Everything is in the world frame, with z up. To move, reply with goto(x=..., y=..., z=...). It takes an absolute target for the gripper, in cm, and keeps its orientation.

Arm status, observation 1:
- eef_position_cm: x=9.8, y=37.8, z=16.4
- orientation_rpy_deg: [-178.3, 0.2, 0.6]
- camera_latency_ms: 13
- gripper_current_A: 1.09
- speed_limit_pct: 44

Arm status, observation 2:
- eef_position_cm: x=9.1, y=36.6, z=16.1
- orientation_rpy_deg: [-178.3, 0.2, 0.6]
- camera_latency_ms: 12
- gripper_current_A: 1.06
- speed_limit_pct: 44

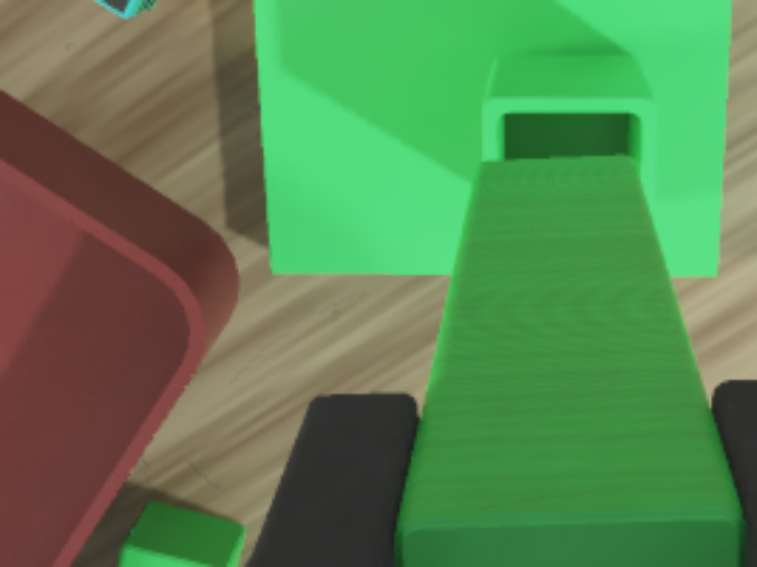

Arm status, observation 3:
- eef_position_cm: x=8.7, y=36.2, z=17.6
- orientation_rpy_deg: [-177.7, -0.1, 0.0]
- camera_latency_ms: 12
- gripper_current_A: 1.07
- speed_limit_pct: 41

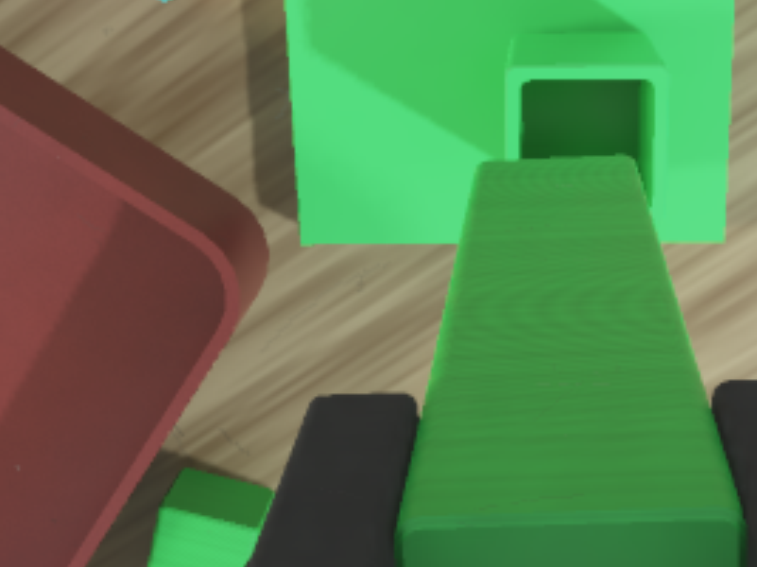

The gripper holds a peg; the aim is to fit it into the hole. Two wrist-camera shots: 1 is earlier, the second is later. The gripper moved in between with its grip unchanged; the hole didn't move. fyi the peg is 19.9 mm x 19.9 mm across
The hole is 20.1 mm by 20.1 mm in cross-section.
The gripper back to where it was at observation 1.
goto(x=9.8, y=37.8, z=16.4)

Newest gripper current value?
1.07 A

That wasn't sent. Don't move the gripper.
goto(x=8.7, y=36.2, z=17.6)
